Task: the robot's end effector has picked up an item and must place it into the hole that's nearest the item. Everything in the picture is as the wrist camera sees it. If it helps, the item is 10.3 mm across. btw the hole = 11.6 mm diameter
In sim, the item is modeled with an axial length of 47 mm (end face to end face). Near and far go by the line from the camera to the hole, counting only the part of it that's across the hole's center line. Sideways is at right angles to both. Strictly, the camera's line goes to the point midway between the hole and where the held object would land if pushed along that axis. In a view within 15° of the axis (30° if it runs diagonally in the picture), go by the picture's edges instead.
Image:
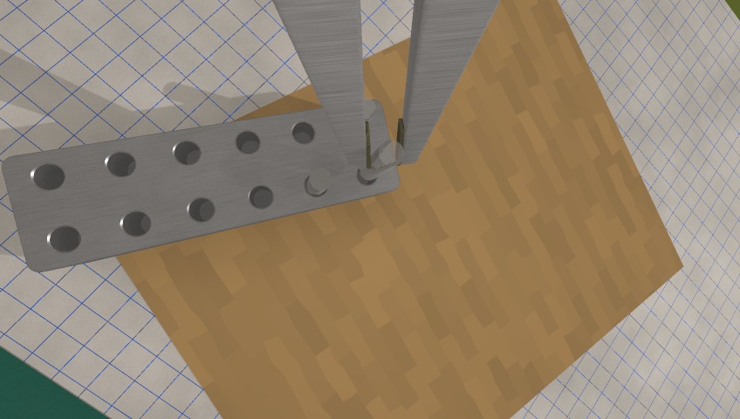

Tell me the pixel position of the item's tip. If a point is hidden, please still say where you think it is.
(368, 170)
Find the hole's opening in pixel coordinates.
(367, 174)
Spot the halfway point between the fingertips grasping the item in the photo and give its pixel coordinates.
(383, 162)
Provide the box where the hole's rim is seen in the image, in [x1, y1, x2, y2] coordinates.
[356, 164, 376, 184]
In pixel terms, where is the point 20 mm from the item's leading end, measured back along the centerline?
(376, 164)
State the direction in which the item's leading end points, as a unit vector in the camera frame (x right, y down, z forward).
[-0.20, 0.03, 0.98]
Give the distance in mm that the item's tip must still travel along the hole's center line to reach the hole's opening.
9.4 mm
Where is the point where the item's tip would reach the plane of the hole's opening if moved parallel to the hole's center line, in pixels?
(364, 173)
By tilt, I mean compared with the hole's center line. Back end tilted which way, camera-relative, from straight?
Toward the camera.
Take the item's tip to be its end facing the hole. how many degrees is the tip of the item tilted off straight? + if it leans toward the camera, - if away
-2.6°
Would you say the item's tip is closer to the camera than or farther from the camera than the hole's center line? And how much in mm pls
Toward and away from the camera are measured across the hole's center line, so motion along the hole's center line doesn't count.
0.9 mm closer
